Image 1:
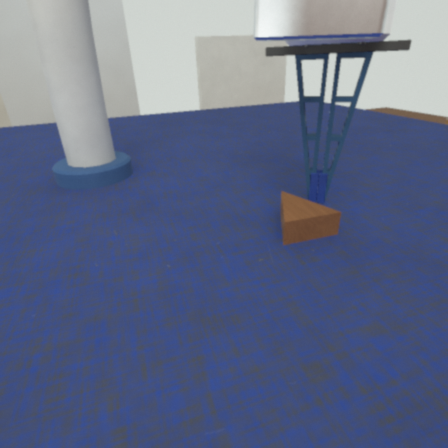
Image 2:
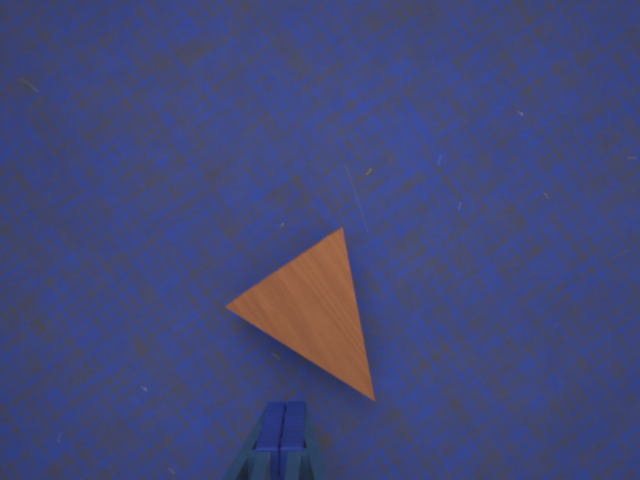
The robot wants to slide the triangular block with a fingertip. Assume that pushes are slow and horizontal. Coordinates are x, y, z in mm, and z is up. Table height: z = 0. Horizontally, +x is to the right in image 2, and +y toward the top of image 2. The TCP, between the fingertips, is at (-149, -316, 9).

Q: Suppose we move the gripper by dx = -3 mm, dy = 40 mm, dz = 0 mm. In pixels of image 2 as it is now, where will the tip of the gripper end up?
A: (279, 305)

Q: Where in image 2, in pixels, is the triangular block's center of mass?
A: (314, 305)

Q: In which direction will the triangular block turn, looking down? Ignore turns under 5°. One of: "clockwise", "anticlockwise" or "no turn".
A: clockwise
